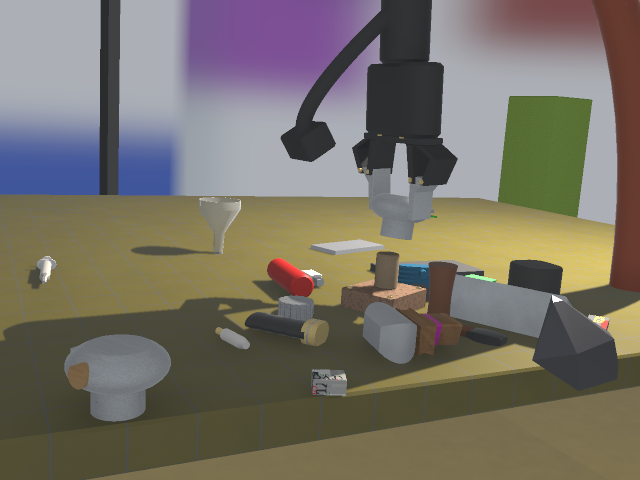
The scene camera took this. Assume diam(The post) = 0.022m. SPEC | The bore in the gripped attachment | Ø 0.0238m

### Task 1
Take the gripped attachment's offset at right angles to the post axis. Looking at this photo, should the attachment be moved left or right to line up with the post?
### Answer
It should be moved left.
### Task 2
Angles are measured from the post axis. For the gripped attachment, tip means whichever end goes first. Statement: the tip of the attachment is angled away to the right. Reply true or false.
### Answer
false
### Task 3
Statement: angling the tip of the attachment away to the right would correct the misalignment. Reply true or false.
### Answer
true
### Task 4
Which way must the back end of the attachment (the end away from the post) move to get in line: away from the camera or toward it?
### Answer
Toward it
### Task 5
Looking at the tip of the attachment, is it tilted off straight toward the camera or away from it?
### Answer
Toward
